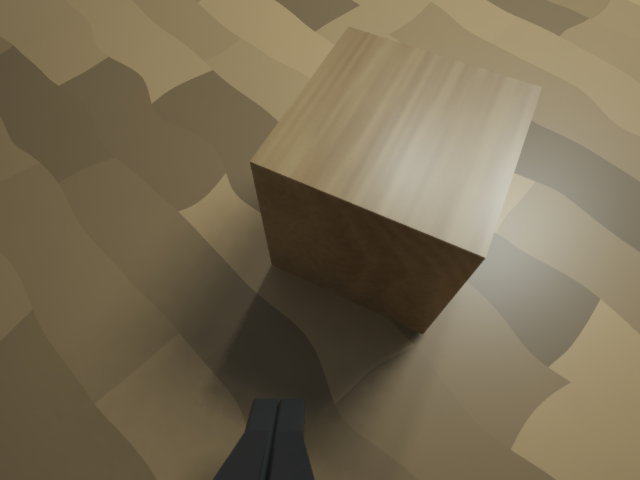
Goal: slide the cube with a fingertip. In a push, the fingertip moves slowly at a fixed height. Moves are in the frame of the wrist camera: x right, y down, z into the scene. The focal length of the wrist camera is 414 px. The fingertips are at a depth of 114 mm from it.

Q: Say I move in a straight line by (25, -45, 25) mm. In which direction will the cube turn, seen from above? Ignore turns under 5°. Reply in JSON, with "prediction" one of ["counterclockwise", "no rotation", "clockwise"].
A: {"prediction": "no rotation"}

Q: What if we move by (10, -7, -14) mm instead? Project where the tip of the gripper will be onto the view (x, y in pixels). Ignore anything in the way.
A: (314, 407)

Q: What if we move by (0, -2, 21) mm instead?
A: (285, 379)
